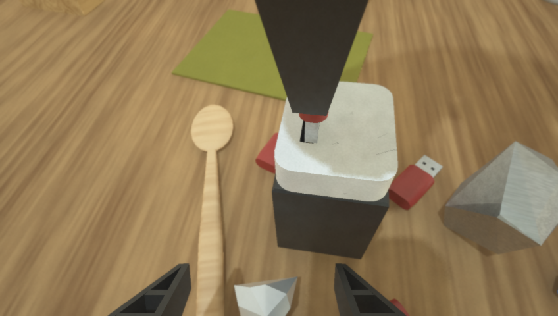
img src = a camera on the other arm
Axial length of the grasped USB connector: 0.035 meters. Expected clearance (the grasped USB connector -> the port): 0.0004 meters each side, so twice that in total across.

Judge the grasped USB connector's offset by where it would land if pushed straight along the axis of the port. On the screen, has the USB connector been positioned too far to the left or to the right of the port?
It has been positioned too far to the right.

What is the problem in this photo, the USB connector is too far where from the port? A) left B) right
B

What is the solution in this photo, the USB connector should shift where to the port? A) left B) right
A
